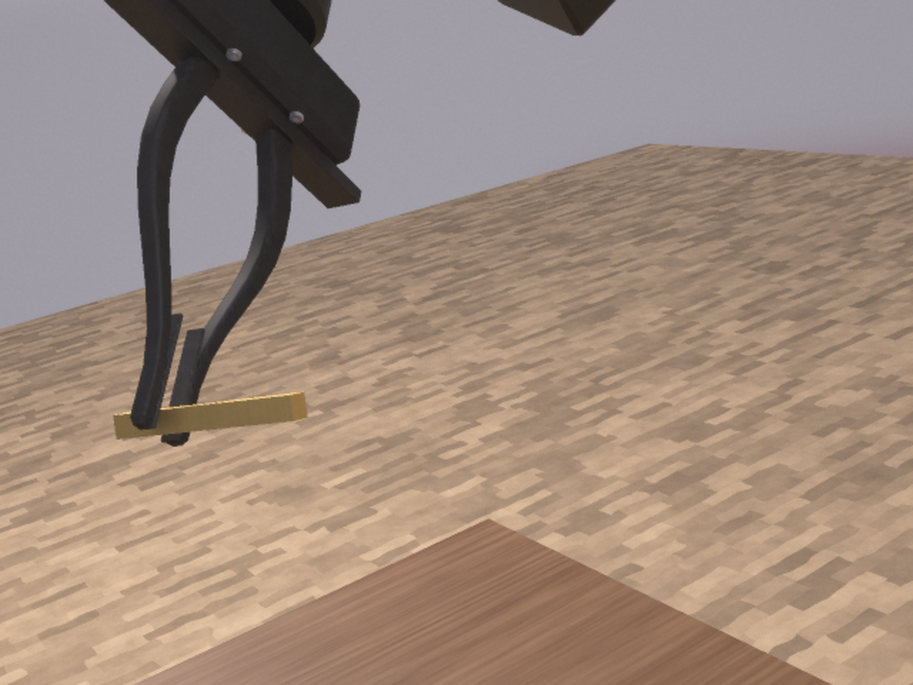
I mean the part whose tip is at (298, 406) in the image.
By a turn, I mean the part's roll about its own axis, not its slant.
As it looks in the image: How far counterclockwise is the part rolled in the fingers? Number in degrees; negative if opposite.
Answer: +30
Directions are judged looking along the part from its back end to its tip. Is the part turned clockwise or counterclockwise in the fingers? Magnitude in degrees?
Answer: clockwise, 30°
